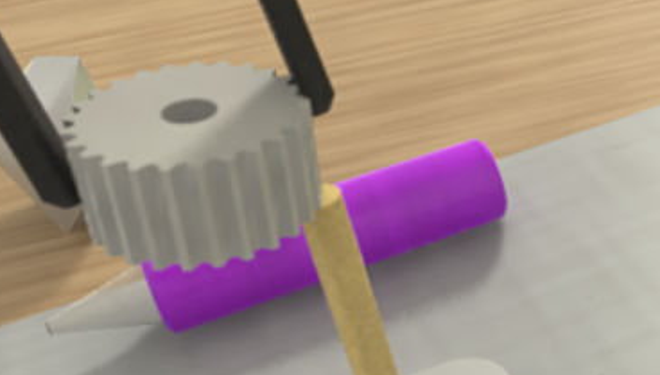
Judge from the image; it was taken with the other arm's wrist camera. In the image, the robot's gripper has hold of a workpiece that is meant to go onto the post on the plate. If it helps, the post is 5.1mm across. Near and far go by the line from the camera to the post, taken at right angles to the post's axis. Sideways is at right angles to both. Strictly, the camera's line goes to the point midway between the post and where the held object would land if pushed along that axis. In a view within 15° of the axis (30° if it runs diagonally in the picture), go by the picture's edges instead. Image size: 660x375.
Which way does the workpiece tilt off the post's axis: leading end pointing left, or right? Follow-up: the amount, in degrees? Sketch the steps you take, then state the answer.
Leading end at (209, 206)
10 mm back along its center line: (192, 126)
If it were straight, that would be at (178, 127)
The difference has a component of 13.9 px right
At about 10.53 px/mm, that's 13.9 / 10.53 = 1.3 mm
Its rear end leans asin(1.3 / 10) = 7° that way, so its leading end points left
So: Left, 7 degrees
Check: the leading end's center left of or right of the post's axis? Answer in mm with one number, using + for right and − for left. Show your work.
Leading end at (209, 206), post at (317, 196)
Gap along the axis ≈ 1.8 mm
Pushed straight on, it lands at (215, 220)
Its miss has a component of 104.3 px left
Scale that way ≈ 9.72 px/mm
Offset = 104.3 / 9.72 = 10.7 mm
So: -10.7
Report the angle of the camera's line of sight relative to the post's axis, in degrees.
60 degrees
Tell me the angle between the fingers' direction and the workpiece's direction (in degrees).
13 degrees
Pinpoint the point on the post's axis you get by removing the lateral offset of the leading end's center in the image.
(312, 183)
